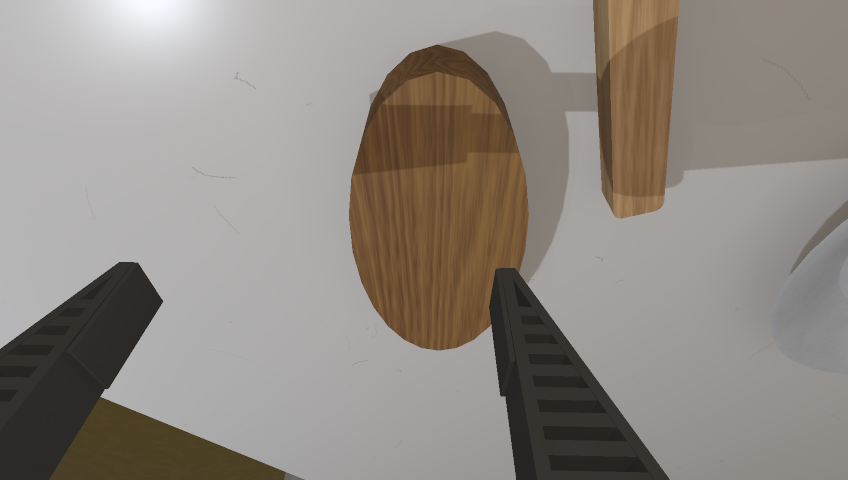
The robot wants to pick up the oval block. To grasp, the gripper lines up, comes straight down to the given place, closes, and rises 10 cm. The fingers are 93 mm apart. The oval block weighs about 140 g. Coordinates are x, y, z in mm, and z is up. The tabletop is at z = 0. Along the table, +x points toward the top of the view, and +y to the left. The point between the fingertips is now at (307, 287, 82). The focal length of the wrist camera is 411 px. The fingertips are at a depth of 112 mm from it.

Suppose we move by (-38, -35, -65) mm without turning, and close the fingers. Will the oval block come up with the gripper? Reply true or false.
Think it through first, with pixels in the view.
Open fingertips: (338, 232) and (544, 235)
Their height above the table: 17 mm
Way in: clear.
The fingers overlap it by 10 mm from their tips.
Width at the pads: 74 mm
Once gripped, the pads press on it head-on.
Weight: about 140 g
Center of mass: (438, 231), 1 mm horizontally from the middle of where it's gripped
The pads can hold that.
Answer: true
